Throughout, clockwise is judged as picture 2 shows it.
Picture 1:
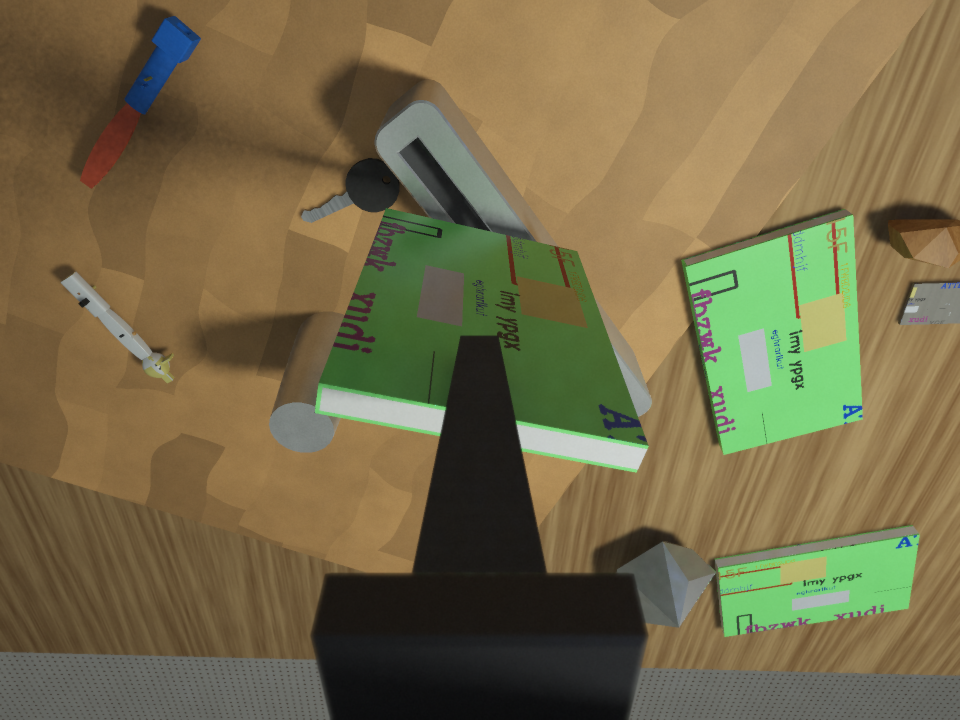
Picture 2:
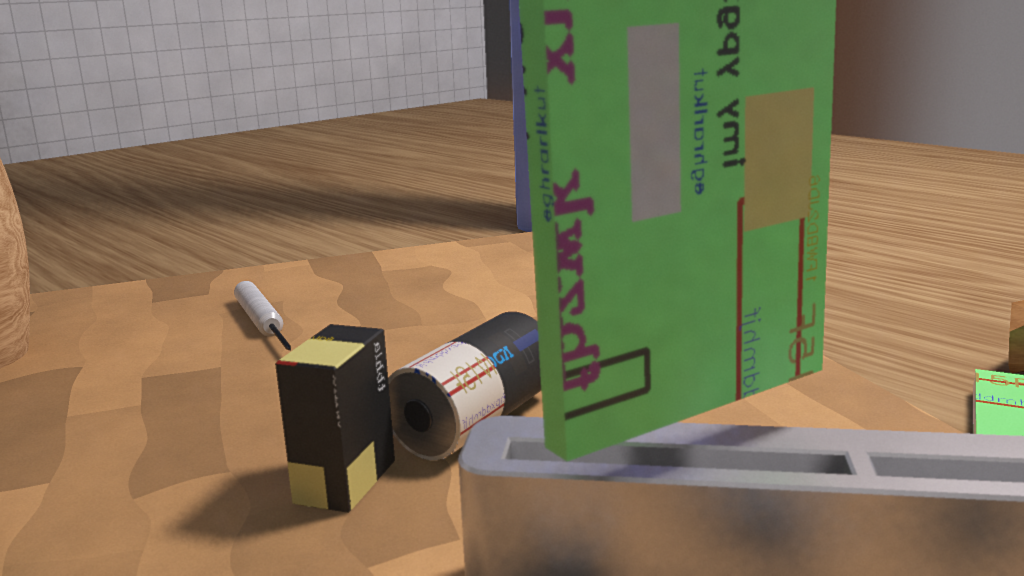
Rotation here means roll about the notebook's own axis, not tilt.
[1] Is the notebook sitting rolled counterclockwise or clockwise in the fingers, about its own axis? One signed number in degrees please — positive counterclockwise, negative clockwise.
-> -13

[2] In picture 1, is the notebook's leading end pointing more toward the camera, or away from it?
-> Away

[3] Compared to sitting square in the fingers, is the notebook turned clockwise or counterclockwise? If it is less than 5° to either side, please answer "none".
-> Clockwise
